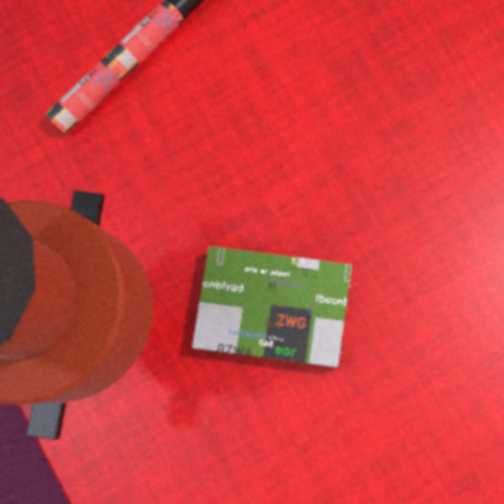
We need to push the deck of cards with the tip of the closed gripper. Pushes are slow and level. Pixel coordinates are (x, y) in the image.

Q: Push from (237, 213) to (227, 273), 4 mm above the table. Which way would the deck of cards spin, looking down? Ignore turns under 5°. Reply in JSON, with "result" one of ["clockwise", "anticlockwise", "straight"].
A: {"result": "anticlockwise"}

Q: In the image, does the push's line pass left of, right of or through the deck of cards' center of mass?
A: Left of it

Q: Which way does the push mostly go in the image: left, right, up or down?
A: down
